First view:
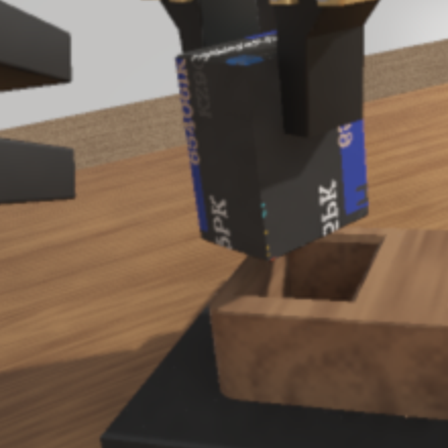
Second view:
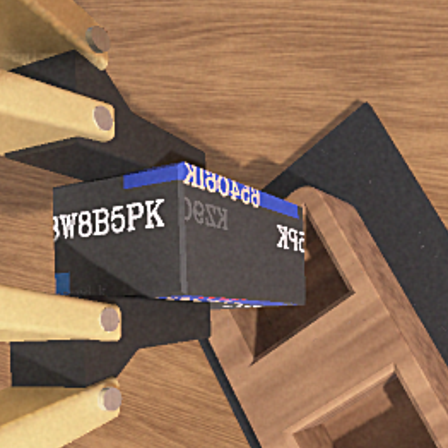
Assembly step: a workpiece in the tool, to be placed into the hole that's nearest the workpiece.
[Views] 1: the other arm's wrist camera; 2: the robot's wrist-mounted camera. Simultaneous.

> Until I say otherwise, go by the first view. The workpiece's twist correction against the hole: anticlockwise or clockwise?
The twist correction is anticlockwise.
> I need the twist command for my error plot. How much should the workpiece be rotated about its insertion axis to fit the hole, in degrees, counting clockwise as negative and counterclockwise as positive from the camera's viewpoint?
29°
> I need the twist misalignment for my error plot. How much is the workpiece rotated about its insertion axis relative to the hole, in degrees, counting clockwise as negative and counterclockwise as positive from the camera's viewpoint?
-29°
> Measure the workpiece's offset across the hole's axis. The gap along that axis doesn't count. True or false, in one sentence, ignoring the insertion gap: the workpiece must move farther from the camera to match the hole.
False, it must not move farther from the camera.
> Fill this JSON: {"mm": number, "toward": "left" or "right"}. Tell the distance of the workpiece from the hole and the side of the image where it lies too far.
{"mm": 7, "toward": "left"}
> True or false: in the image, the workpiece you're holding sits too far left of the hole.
True
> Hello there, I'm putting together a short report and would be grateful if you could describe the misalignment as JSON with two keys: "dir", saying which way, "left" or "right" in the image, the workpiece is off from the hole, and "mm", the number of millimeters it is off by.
{"dir": "left", "mm": 7}
